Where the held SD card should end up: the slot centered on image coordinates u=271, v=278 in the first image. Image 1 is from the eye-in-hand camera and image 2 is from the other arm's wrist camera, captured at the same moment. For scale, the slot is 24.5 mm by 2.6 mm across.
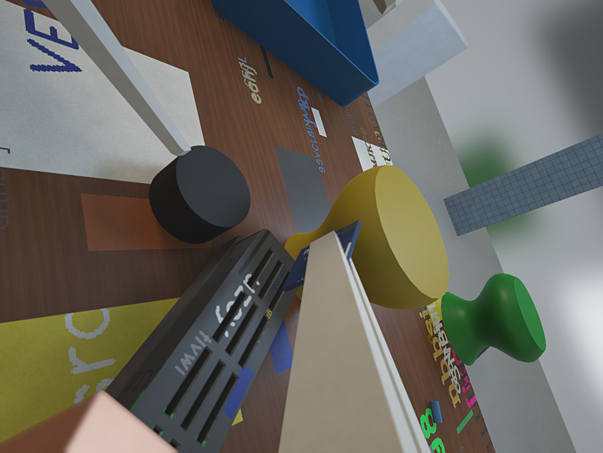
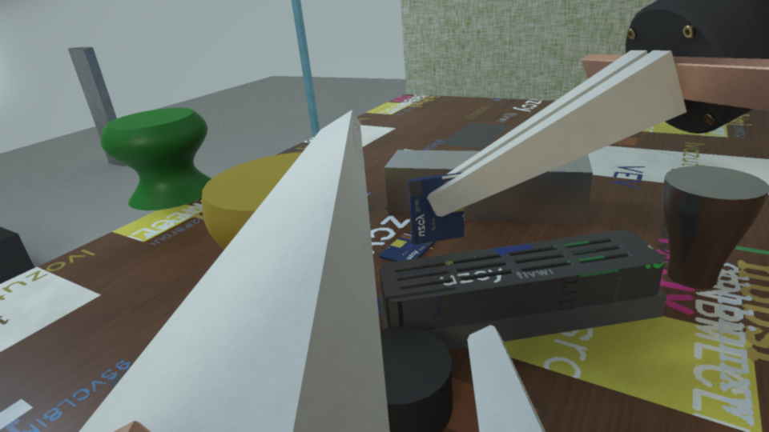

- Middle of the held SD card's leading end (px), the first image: (293,270)
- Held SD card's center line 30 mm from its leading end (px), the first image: (349,242)
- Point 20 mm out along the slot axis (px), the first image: (303,265)
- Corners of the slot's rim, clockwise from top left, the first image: (279,259), (283,263), (262,299), (258,295)
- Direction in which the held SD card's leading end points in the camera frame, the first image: [-0.69, 0.40, 0.60]
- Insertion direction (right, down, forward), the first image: [-0.73, 0.35, 0.58]
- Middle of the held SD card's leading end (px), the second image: (437,240)
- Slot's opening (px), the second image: (423,275)
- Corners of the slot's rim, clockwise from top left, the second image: (397,277), (447,269), (448,272), (398,280)
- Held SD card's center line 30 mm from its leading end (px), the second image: (436,180)
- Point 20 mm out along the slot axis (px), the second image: (421,238)
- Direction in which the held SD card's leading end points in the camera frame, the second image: [0.07, 0.87, 0.50]
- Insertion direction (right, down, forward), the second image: [0.08, 0.89, 0.44]
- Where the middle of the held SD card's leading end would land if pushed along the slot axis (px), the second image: (439,277)
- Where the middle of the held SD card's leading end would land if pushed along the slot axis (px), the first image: (260,283)

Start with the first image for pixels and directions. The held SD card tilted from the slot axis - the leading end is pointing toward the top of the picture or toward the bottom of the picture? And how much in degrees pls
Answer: Down, 3°

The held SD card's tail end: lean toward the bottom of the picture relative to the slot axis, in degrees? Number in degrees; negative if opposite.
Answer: -3

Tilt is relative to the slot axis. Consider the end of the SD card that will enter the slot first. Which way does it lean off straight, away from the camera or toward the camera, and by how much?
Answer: Away from the camera, 2°

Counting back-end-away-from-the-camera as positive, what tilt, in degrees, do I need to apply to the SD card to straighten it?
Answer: 2 degrees

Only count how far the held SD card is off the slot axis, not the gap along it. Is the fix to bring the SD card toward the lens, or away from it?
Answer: Away from the lens, 8.0 mm.

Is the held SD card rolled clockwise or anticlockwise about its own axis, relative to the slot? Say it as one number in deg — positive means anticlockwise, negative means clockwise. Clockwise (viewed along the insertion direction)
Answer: 2
